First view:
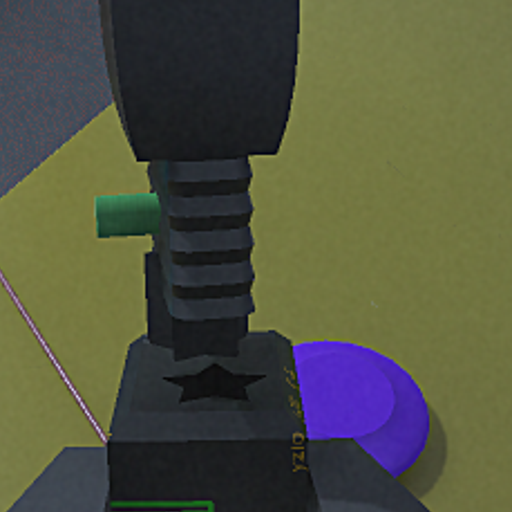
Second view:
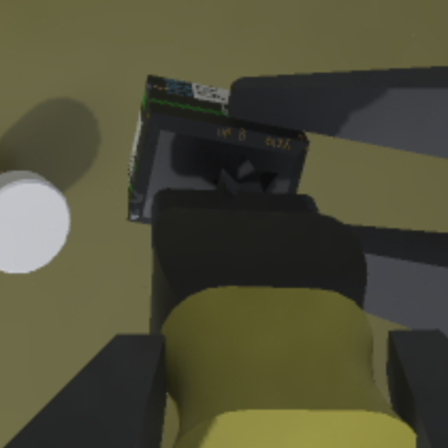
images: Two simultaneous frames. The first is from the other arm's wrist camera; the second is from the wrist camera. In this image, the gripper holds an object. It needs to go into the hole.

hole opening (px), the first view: (214, 383)
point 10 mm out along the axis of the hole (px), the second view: (252, 207)
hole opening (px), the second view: (245, 187)
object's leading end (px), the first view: (200, 345)
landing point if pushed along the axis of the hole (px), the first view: (201, 374)
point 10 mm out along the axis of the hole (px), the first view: (212, 298)
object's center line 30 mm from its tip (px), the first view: (191, 79)
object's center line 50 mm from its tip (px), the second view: (261, 331)
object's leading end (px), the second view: (230, 199)
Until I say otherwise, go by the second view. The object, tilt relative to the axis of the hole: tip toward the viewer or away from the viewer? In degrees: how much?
0°
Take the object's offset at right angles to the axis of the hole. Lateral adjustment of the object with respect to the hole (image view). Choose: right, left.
Right
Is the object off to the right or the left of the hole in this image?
The left
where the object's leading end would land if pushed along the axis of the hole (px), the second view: (228, 192)
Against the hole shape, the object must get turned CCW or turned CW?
CW
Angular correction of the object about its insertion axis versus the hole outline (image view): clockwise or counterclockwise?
clockwise
